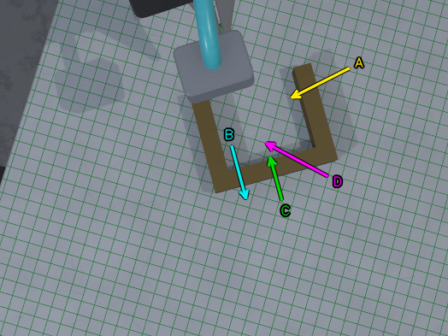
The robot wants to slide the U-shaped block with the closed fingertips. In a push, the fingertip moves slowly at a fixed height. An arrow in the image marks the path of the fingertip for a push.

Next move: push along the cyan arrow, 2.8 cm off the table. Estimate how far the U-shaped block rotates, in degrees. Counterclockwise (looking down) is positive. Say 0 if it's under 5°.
18
